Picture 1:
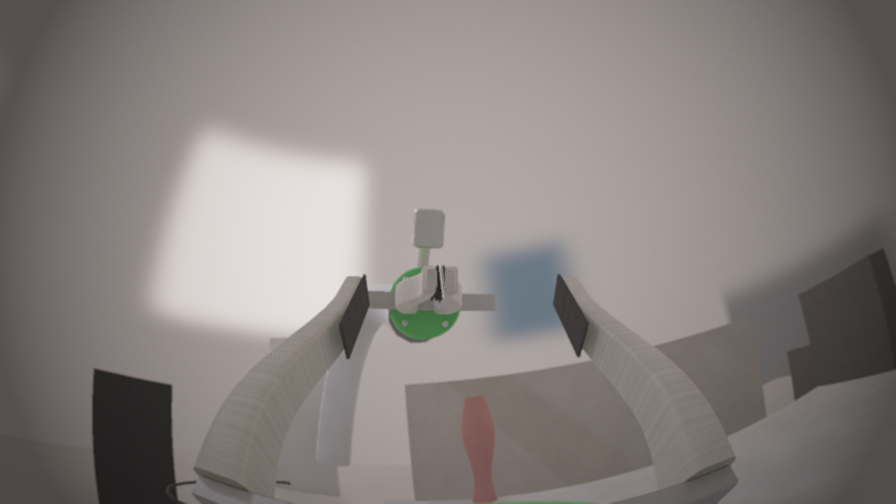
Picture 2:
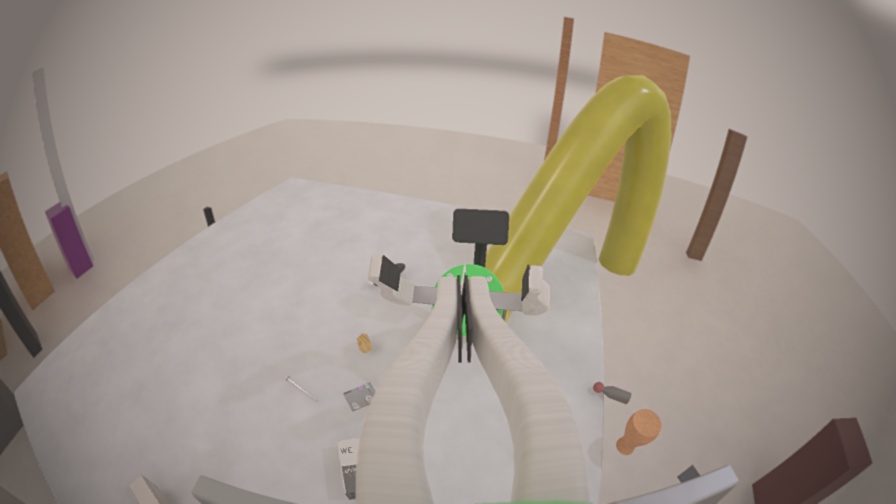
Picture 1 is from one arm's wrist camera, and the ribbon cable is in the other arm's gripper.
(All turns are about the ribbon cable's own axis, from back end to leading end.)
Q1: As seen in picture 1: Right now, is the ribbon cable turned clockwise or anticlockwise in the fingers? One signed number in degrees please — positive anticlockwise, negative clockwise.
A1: 7
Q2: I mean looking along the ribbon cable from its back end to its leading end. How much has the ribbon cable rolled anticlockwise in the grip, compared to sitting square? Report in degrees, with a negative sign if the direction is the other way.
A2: -7
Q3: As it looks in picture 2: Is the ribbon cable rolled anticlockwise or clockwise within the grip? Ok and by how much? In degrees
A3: 7 deg clockwise
